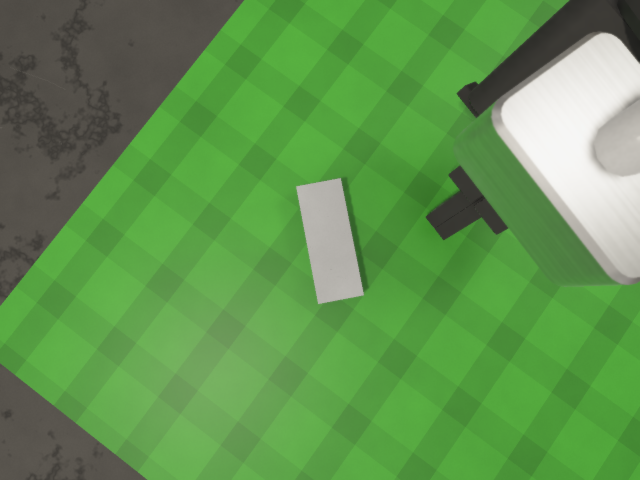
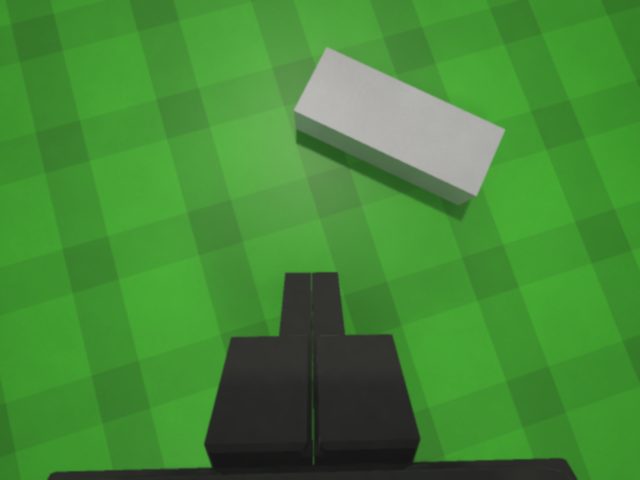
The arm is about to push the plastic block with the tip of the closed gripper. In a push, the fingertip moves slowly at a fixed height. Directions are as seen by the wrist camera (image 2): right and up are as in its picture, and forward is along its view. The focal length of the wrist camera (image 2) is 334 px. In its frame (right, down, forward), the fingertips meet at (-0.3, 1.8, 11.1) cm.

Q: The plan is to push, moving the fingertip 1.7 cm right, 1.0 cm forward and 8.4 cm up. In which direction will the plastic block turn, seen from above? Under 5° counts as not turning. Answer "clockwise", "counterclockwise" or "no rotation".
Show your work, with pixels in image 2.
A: The push goes from (311, 294) to (358, 58).
In image 2, it goes mostly up.
The center of mass is at (395, 129).
The push's line passes left of the center of mass.
Pushing up, left of the center of mass, turns it clockwise.
Answer: clockwise

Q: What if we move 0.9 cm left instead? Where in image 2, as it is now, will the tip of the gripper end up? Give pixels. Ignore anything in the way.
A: (285, 294)
